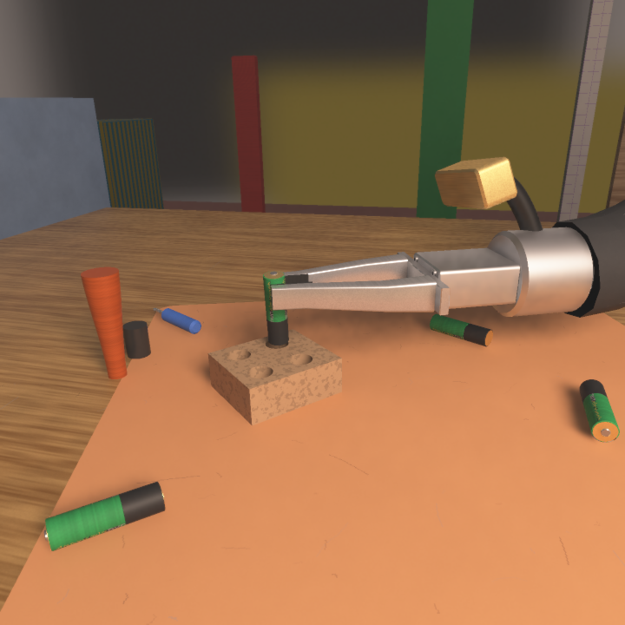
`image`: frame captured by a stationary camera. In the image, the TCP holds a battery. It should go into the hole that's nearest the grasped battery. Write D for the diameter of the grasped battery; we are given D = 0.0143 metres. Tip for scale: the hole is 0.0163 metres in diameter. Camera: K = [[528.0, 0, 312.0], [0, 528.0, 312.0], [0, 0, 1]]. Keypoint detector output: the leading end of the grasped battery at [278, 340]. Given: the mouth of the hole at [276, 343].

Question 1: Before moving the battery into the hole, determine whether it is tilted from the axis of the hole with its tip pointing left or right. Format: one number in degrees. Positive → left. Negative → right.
-1
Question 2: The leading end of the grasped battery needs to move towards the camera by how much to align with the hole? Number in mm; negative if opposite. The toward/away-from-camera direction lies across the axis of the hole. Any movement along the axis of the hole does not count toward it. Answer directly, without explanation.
-3
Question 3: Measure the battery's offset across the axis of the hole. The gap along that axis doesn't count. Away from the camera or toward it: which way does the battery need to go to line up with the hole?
away
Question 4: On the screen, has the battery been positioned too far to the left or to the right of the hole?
It has been positioned too far to the right.
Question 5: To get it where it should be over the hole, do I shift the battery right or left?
left
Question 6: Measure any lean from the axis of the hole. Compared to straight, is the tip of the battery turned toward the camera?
No
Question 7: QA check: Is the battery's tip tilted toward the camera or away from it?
The tip is tilted 6° away from the camera.
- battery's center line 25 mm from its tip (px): [276, 308]
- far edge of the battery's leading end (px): [278, 335]
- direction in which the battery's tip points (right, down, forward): [0.03, 0.88, 0.47]
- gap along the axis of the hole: 4 mm
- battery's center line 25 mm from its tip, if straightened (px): [277, 306]
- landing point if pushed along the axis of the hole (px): [278, 345]
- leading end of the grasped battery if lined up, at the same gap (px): [276, 338]
